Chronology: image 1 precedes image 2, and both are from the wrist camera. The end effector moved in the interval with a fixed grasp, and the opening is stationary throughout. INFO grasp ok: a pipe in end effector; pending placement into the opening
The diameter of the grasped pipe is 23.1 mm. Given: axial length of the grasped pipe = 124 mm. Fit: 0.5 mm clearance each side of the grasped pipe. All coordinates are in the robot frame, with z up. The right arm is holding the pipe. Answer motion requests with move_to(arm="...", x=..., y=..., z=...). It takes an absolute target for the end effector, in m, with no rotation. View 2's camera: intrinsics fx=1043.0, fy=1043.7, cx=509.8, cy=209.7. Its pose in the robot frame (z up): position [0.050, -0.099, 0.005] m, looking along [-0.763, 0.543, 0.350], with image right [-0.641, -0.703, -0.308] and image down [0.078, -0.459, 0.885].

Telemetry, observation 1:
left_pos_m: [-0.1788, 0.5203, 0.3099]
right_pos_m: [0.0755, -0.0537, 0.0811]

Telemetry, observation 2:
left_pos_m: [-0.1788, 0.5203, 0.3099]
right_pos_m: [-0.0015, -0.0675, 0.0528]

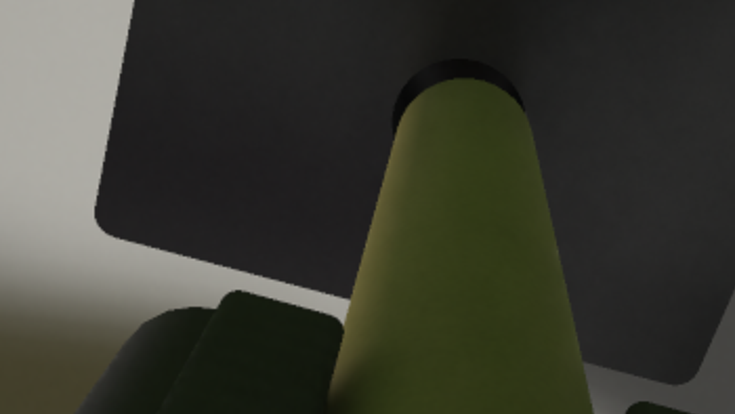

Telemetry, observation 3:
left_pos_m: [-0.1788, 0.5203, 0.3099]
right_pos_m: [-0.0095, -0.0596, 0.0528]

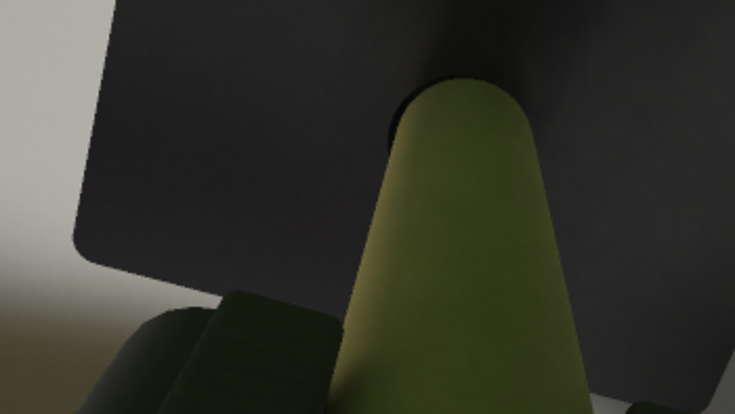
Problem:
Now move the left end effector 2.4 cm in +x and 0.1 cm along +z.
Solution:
move_to(arm="left", x=-0.1548, y=0.5203, z=0.3109)
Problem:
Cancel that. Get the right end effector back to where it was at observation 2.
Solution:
move_to(arm="right", x=-0.0015, y=-0.0675, z=0.0528)
